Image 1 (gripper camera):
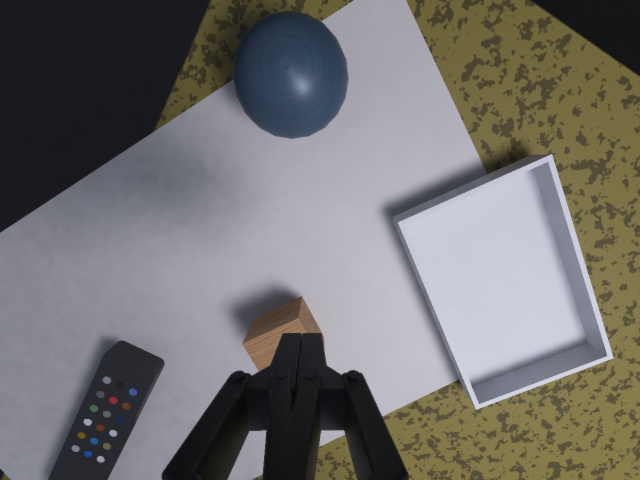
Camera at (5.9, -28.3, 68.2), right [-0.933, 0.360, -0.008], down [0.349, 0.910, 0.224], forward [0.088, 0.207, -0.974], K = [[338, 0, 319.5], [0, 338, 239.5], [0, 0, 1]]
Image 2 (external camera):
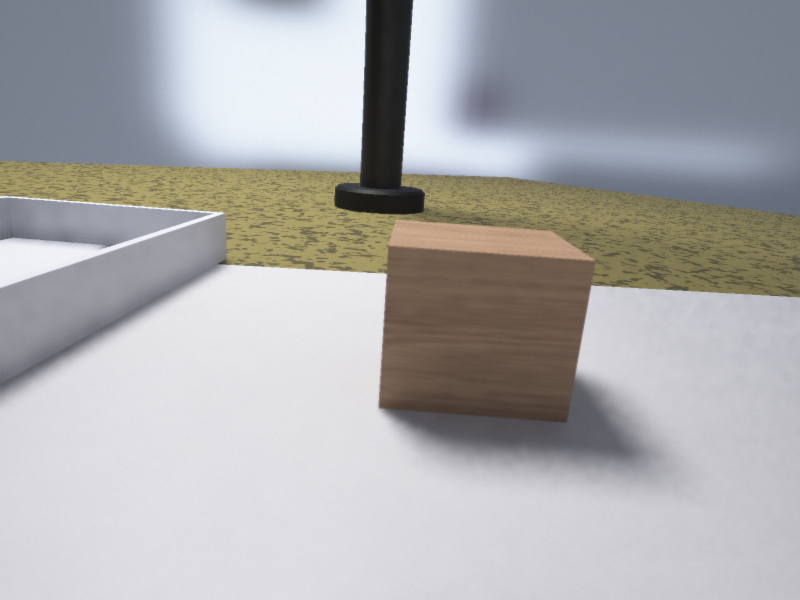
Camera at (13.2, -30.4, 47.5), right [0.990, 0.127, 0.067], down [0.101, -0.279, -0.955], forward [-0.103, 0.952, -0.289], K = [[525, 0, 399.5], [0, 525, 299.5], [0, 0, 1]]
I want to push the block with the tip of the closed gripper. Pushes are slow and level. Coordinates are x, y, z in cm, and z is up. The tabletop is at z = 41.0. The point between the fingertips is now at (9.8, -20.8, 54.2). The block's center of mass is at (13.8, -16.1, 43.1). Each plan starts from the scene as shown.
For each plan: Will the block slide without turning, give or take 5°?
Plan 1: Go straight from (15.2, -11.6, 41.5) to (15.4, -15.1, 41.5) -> No
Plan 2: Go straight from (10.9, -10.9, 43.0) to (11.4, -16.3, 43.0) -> No
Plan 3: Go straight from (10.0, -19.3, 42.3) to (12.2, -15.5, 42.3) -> No
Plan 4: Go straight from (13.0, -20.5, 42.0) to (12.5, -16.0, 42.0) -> No
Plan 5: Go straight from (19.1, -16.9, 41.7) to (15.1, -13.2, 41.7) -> No
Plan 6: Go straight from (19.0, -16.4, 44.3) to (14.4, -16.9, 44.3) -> No
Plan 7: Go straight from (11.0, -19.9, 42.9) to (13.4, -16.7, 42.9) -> No
